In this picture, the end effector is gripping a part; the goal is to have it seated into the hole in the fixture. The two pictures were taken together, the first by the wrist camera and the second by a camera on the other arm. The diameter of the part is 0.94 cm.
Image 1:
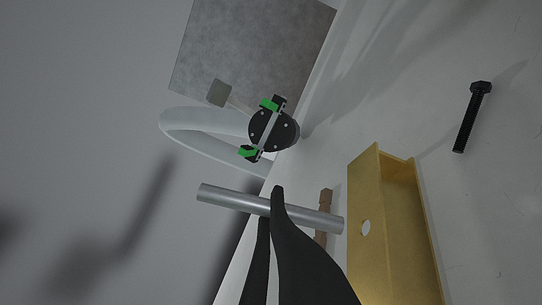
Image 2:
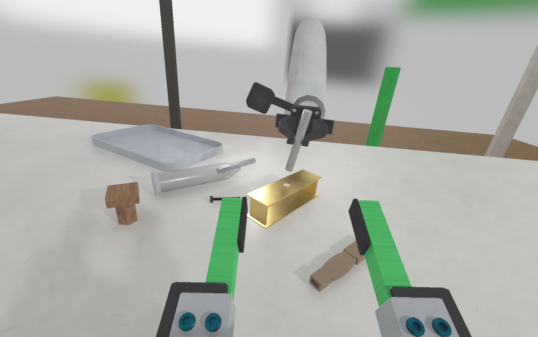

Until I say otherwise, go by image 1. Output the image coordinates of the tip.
(341, 225)
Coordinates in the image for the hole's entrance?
(364, 227)
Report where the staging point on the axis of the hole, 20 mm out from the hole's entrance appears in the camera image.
(332, 215)
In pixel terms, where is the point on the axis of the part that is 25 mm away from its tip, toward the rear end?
(293, 214)
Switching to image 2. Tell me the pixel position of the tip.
(288, 169)
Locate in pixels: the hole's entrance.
(286, 184)
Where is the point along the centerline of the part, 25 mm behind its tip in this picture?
(294, 151)
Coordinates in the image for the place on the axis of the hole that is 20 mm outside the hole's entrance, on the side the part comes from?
(288, 169)
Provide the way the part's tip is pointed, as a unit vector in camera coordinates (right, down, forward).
[-0.23, 0.83, 0.51]
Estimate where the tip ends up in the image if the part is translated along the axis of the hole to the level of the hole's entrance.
(287, 181)
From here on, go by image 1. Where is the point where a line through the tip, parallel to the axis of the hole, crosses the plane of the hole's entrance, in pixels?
(369, 235)
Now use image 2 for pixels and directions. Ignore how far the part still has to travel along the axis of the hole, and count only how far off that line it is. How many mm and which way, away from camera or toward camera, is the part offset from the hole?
6.9 mm away from the camera.
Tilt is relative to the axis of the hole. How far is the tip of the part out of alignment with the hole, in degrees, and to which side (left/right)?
10 degrees, left
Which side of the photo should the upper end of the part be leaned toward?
The left.
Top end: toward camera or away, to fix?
away
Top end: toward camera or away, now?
toward
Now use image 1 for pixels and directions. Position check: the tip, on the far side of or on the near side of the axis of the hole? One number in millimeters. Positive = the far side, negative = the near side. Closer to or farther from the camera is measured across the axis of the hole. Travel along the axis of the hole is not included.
-6.0
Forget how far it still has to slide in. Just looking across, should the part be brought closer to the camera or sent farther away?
farther away
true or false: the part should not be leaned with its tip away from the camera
false
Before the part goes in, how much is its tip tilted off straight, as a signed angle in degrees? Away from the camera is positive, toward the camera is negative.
-10°
